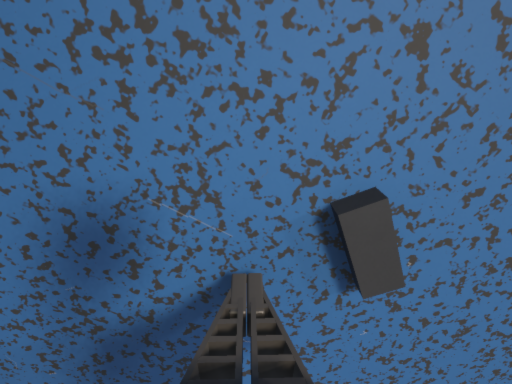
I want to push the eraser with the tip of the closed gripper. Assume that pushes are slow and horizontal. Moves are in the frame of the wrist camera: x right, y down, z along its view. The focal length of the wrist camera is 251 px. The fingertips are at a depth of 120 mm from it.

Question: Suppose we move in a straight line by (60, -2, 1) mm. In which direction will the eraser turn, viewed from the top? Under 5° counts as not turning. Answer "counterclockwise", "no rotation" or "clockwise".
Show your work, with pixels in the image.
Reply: The push goes from (246, 285) to (371, 280).
In the image, it goes mostly right.
The center of mass is at (368, 246).
The push's line passes below the center of mass.
Pushing right, below the center of mass, turns it counterclockwise.
Answer: counterclockwise

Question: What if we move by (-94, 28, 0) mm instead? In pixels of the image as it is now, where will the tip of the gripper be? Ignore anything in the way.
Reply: (49, 344)
